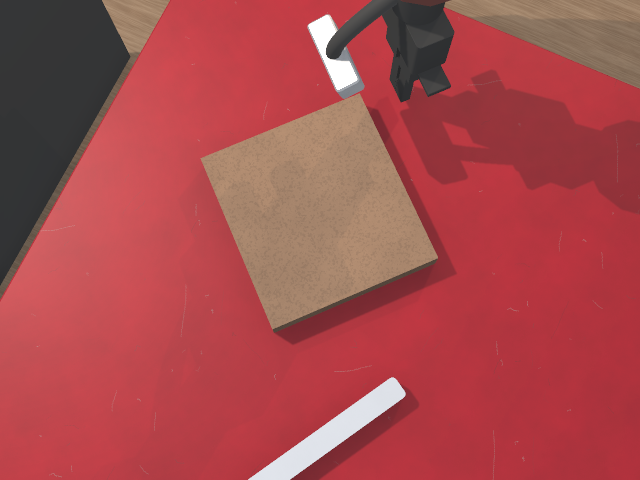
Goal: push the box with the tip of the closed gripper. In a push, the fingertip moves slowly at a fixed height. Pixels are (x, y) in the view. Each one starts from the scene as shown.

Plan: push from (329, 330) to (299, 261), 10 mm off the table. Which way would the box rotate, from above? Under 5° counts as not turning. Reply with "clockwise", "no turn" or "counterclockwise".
clockwise

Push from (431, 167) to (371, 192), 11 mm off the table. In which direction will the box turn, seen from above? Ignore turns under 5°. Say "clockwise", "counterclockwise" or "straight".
straight

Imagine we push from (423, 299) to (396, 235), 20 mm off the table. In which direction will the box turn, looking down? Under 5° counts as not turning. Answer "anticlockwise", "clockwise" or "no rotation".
anticlockwise

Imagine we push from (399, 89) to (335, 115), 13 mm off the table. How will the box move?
It slides, and turns counterclockwise by about 10° (seen from above).

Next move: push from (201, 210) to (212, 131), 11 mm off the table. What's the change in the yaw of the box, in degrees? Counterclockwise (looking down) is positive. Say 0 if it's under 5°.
-11

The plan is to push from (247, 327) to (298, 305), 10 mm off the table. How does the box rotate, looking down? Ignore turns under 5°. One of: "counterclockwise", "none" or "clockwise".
counterclockwise

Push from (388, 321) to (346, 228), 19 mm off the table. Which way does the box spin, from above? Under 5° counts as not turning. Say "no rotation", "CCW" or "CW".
CCW
